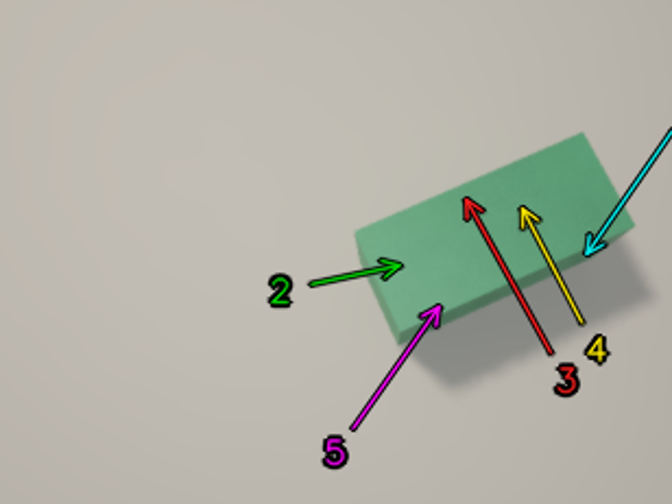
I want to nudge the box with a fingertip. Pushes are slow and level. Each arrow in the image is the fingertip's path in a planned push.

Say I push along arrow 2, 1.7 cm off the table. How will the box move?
It slides along with almost no turn.
